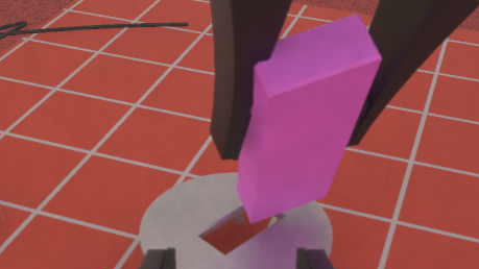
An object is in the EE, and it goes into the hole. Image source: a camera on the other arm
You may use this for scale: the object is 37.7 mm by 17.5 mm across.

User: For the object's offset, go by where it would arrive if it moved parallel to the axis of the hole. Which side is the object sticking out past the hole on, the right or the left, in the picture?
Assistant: right
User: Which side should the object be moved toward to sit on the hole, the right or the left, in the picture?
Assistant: left
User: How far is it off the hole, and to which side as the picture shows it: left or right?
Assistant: 17.5 mm to the right
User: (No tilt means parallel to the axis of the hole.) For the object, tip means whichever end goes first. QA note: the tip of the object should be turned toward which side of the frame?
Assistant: Right
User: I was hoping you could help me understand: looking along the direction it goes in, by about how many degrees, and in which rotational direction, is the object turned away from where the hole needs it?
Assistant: 22° clockwise
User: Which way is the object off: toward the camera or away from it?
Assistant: Away from the camera, 15.5 mm.
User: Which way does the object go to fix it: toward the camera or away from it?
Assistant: Toward the camera, 15.5 mm.
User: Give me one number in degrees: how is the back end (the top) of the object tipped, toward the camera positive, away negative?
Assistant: +30°
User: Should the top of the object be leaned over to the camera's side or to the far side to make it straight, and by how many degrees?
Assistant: To the far side, 30 degrees.
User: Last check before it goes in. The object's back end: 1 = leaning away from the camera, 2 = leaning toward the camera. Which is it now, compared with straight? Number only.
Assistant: 2
